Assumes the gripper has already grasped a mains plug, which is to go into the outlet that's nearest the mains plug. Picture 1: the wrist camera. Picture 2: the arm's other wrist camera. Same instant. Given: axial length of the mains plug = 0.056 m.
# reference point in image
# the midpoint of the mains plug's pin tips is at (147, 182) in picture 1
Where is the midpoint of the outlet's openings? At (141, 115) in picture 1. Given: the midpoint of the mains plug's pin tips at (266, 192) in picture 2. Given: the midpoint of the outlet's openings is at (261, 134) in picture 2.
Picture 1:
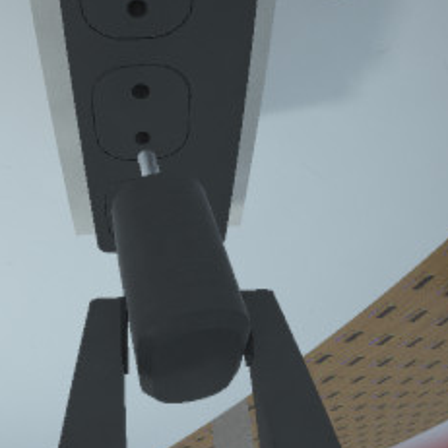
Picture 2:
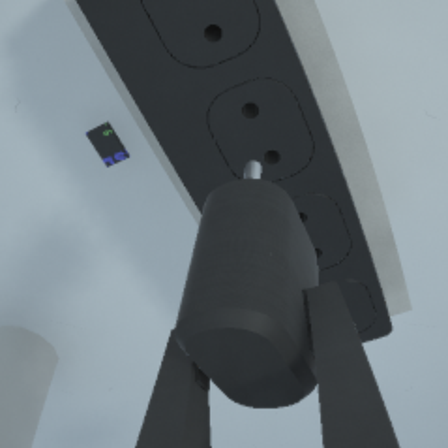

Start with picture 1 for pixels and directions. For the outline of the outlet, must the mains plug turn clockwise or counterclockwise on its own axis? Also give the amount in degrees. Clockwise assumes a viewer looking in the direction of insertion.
0°

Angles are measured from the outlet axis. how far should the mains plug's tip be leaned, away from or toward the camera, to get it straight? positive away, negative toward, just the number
-3°

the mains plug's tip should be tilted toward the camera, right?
yes

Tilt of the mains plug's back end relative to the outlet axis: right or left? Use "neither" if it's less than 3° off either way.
Right

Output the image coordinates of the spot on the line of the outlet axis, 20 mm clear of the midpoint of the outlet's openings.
(144, 157)

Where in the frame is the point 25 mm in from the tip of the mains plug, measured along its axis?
(165, 252)

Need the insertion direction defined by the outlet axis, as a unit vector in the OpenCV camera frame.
[-0.06, -0.78, 0.62]

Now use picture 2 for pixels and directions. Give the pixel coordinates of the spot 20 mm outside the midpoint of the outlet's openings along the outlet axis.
(263, 165)

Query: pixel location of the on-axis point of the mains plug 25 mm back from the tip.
(260, 258)

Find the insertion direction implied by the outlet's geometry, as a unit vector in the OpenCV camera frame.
[0.05, -0.59, 0.80]

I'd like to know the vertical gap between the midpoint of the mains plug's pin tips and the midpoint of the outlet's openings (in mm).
32.3

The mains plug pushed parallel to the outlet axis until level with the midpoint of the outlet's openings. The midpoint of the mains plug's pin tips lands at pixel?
(263, 138)

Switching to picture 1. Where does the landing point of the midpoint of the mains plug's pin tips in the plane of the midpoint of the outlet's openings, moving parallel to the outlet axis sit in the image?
(141, 111)

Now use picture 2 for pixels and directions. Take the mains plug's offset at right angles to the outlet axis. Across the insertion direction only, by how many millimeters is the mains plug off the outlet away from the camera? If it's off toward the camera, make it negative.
+1.7 mm

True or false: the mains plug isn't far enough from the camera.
False
